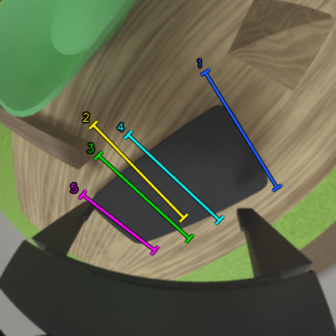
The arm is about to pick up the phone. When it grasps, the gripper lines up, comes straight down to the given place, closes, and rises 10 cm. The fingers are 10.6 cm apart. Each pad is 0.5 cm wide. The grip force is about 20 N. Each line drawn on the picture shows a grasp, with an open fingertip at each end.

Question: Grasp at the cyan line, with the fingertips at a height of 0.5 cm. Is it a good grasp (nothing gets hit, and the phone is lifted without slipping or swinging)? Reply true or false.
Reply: true
